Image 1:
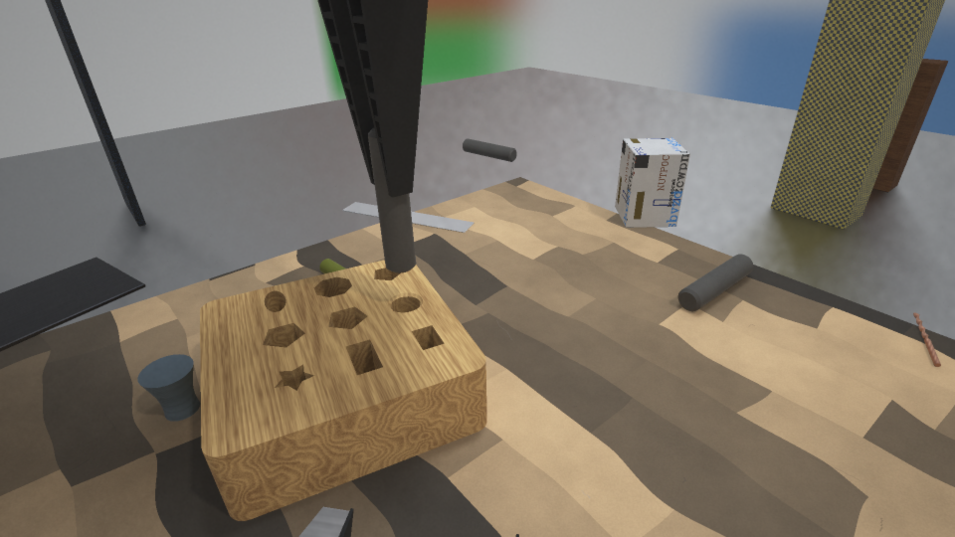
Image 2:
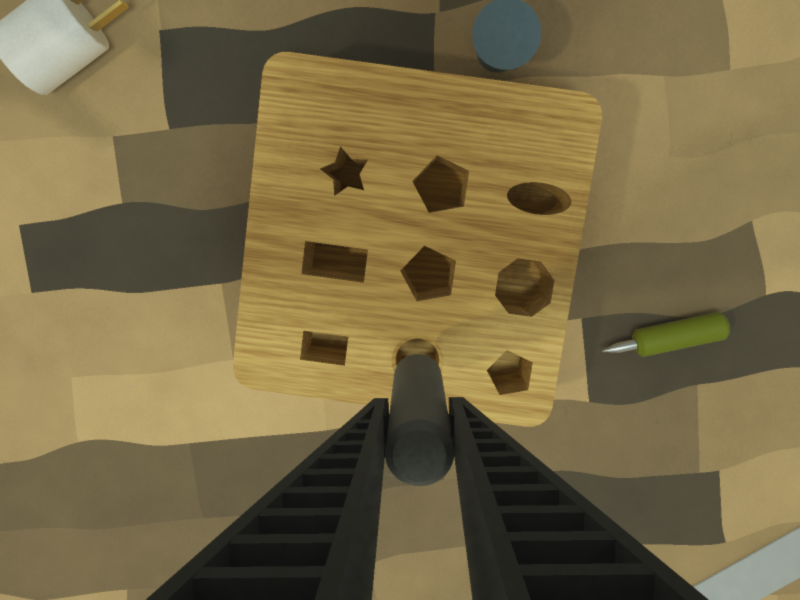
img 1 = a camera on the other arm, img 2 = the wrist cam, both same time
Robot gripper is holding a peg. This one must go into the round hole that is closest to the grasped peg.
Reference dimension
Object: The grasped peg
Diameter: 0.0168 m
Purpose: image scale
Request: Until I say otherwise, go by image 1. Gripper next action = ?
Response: It's lined up and straight, so push it straight in.
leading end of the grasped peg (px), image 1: (401, 267)
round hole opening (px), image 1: (405, 302)
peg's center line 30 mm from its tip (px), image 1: (395, 217)
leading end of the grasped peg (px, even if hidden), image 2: (417, 376)
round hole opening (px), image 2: (417, 360)
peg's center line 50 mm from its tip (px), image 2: (418, 421)
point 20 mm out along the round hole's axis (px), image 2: (417, 373)
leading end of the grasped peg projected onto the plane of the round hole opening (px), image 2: (417, 360)
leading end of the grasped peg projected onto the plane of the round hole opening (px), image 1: (405, 302)
